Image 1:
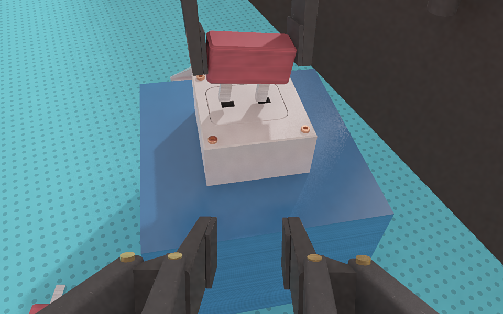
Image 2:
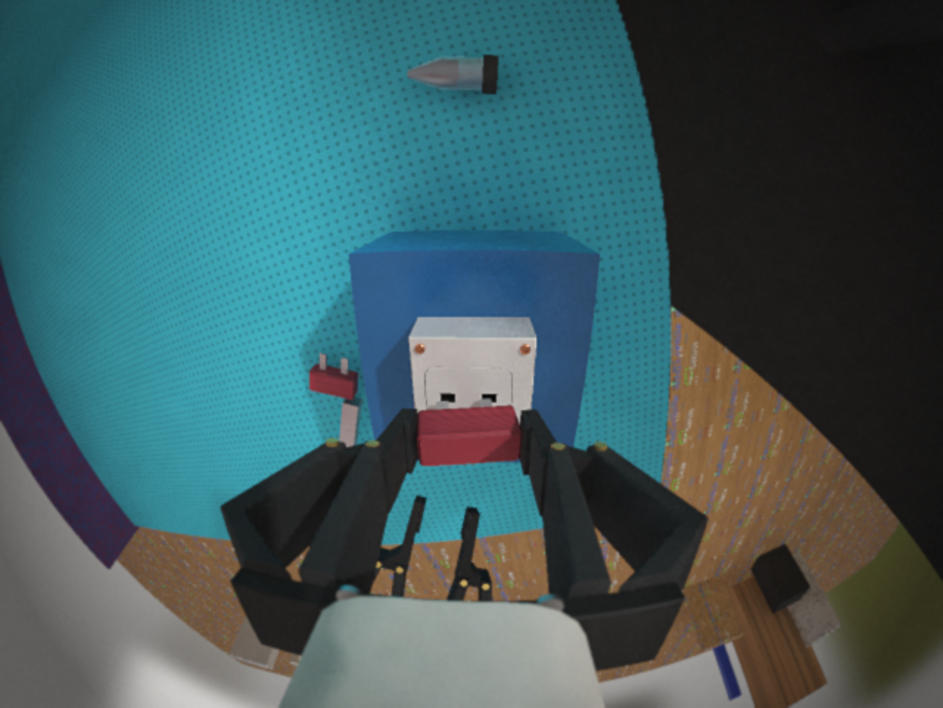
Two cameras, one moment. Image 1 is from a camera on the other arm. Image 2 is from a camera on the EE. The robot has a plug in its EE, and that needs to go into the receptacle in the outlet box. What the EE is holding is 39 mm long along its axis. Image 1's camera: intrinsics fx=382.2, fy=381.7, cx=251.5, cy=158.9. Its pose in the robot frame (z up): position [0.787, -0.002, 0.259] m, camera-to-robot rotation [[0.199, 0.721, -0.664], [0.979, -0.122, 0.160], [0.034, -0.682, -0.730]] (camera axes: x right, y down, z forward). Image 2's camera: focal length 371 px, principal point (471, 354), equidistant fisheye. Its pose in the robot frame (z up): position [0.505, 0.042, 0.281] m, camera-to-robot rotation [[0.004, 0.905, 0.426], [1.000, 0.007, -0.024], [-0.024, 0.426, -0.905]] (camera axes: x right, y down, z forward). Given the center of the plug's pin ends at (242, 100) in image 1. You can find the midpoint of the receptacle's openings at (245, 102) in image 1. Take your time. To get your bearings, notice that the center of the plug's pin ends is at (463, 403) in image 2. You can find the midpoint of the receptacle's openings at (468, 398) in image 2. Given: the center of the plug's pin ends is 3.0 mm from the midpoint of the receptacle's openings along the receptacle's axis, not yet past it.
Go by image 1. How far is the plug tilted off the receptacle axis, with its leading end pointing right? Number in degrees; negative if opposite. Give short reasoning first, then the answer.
Leading end at (242, 100)
30 mm back along its center line: (249, 55)
If it were straight, that would be at (243, 55)
The difference has a component of 6.6 px right
At about 1.87 px/mm, that's 6.6 / 1.87 = 3.5 mm
Its rear end leans asin(3.5 / 30) = 7° that way, so its leading end points left
Answer: -7

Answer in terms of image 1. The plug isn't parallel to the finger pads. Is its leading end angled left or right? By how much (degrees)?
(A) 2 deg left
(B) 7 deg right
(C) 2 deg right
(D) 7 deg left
D

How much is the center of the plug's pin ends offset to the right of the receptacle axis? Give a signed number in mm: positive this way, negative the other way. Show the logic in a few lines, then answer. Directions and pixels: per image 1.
Leading end at (242, 100), receptacle at (245, 102)
Gap along the axis ≈ 3.0 mm
Pushed straight in, it lands at (242, 104)
Its miss has a component of 3.7 px left
Scale that way ≈ 1.67 px/mm
Offset = 3.7 / 1.67 = 2.2 mm
Answer: -2.2

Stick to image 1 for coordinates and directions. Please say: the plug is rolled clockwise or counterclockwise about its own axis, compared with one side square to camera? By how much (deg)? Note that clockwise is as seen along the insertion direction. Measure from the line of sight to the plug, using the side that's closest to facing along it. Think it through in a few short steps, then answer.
Across its leading end, its midline runs from (218, 100) to (265, 100)
Square to the camera, that would run from (218, 95) to (265, 104)
So it's rolled about 16° counterclockwise
Answer: counterclockwise, 16 deg
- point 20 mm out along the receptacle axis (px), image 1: (246, 74)
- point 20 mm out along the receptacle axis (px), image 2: (467, 420)
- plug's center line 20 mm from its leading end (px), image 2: (466, 425)
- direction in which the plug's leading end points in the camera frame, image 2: [-0.10, -0.42, 0.90]
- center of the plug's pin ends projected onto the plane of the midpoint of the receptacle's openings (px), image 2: (463, 399)
